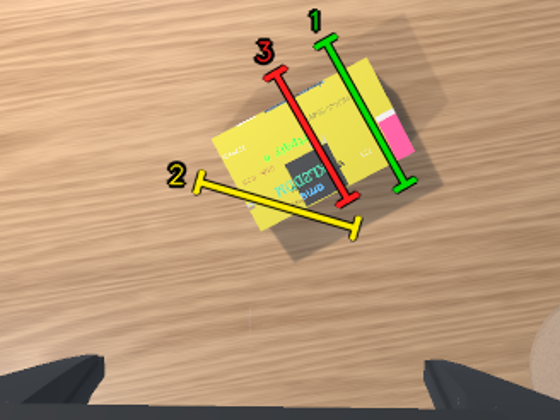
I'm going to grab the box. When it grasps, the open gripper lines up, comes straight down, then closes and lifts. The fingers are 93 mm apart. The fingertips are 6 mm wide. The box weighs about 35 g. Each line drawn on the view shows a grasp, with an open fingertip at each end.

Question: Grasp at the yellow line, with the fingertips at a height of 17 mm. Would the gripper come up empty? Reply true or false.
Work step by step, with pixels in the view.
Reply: Open fingertips: [199, 182] and [355, 228]
Way in: clear.
The fingers overlap it by 9 mm from their tips.
They meet a corner or a slope.
That's too steep for friction to hold.
Answer: true
